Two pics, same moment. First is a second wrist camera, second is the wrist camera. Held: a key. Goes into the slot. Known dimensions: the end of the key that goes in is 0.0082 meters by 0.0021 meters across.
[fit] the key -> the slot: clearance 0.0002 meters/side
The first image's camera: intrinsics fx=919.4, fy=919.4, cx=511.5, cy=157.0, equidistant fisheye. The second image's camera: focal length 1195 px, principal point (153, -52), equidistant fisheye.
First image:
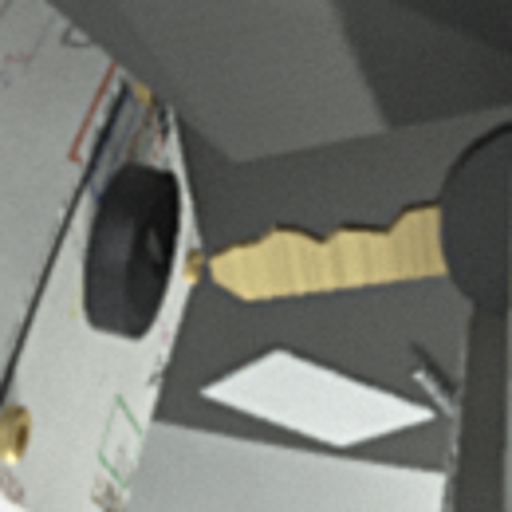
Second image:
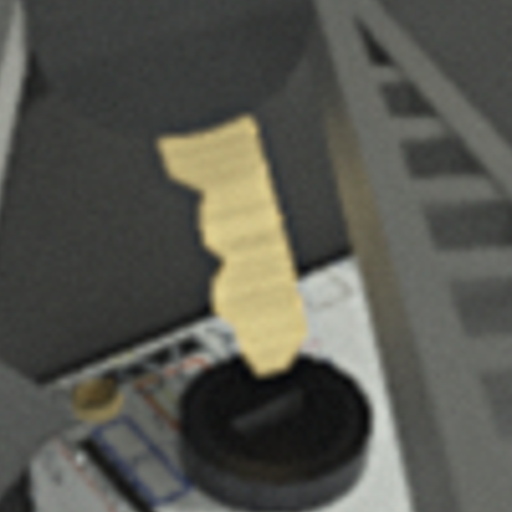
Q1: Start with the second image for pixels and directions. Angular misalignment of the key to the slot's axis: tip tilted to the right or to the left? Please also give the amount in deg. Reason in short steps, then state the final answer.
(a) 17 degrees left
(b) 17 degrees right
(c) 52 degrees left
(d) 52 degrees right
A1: Tip at (271, 364)
30 mm back along its center line: (187, 70)
If it were straight, that would be at (291, 84)
The difference has a component of 107.0 px to the left
At about 12.15 px/mm, that's 107.0 / 12.15 = 8.8 mm
Its back end leans asin(8.8 / 30) = 17° that way, so its tip points to the right
So: b

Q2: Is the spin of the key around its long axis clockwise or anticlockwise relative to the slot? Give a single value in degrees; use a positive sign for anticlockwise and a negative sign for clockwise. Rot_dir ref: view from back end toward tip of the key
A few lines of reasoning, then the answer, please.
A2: Across its tip, its midline runs from (258, 367) to (284, 361)
Matched to the slot, that would run from (261, 370) to (282, 358)
So it's rolled about 32° clockwise
So: -32

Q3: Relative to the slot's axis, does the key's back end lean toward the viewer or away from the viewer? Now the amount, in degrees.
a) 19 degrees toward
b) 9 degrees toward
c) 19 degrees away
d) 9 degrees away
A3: d

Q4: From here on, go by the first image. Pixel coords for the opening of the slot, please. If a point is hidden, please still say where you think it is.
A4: (154, 255)

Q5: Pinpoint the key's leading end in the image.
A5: (213, 265)

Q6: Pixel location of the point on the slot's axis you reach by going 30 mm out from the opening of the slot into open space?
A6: (419, 312)

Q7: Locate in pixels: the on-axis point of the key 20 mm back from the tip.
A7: (395, 242)

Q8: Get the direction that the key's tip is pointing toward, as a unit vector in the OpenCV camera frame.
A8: [-0.98, 0.13, -0.15]

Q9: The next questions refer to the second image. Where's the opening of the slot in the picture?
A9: (275, 412)

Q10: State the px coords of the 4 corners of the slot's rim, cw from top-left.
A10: (232, 422), (302, 389), (317, 402), (247, 437)

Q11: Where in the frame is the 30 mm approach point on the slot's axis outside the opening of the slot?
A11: (295, 154)

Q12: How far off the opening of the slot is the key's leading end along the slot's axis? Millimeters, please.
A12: 7.0 mm

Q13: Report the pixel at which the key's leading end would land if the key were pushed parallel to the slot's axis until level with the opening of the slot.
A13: (267, 417)

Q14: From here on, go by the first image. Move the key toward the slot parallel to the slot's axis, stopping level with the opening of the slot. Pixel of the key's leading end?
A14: (153, 251)

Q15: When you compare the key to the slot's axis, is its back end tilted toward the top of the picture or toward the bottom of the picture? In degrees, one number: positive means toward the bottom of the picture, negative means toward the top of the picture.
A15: -19

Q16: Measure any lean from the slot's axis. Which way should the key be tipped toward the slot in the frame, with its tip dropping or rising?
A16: rising
